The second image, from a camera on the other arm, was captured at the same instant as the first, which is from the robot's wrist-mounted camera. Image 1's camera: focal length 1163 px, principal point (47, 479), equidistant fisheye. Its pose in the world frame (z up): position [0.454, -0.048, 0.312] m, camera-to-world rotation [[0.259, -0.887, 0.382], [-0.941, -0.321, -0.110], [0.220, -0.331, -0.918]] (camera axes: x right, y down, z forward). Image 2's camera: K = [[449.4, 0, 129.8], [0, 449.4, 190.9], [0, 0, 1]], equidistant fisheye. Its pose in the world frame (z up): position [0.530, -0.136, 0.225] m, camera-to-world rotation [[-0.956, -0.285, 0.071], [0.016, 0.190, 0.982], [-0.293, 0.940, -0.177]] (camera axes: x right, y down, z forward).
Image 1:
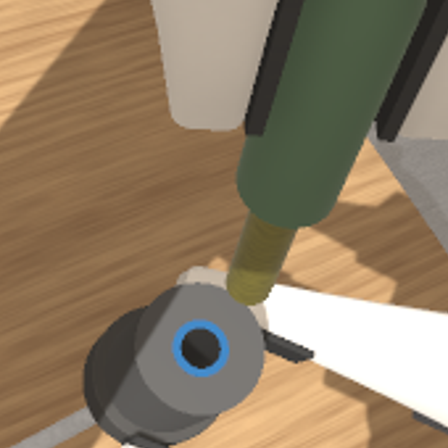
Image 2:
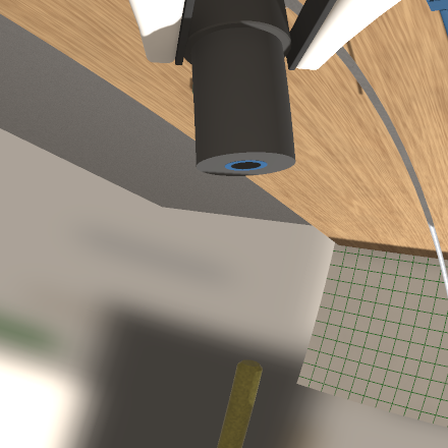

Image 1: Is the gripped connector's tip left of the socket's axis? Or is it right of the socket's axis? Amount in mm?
4 mm left
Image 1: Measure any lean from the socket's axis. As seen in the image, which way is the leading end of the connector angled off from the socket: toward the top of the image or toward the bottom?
bottom
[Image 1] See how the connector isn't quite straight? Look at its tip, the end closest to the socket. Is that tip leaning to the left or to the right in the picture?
Right
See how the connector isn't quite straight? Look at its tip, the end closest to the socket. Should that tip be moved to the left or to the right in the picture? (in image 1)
Left
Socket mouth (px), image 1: (200, 348)
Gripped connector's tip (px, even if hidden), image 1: (247, 286)
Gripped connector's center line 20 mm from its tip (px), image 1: (292, 168)
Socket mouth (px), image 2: (246, 165)
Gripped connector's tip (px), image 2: (250, 363)
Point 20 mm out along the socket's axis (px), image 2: (250, 302)
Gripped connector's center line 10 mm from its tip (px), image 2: (236, 419)
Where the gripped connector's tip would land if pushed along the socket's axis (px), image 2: (247, 170)
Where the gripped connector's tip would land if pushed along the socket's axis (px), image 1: (168, 346)
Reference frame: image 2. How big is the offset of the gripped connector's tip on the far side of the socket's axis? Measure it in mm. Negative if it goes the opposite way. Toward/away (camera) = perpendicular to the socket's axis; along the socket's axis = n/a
+4
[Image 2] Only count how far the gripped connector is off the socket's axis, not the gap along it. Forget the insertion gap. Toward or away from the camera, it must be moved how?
Toward the camera
